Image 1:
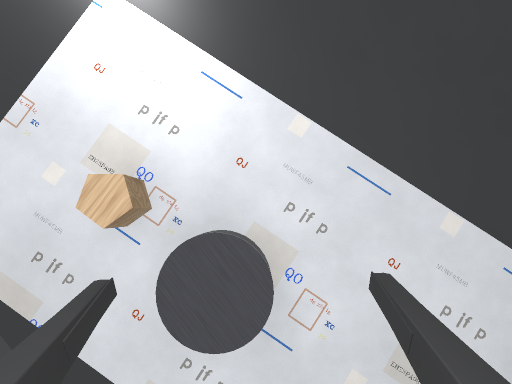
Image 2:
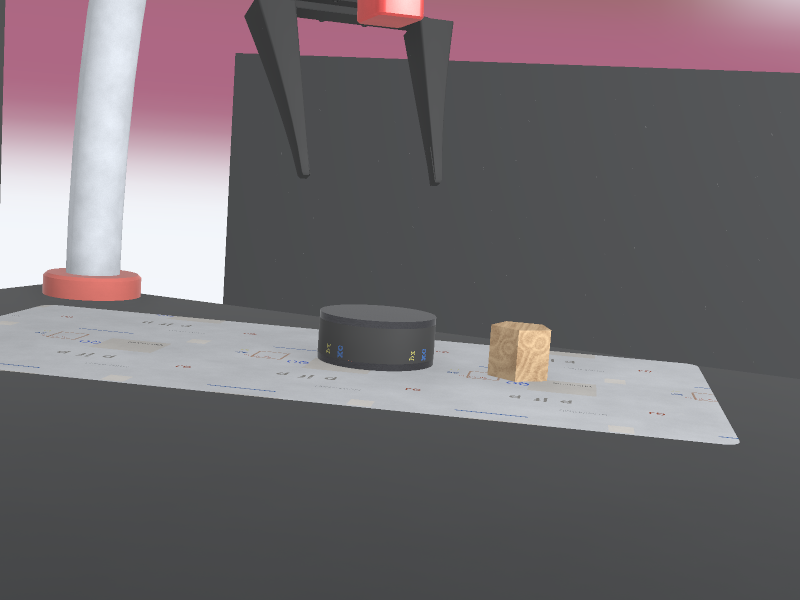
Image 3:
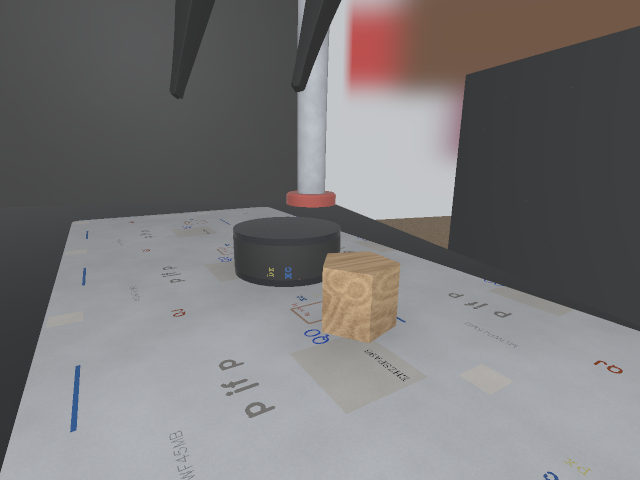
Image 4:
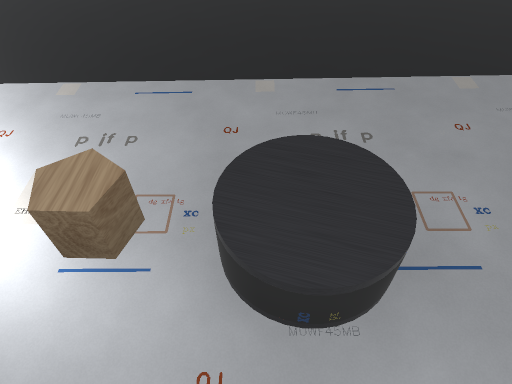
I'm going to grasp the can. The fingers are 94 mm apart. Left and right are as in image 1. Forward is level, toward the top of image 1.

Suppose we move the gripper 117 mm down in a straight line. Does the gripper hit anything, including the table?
Yes.
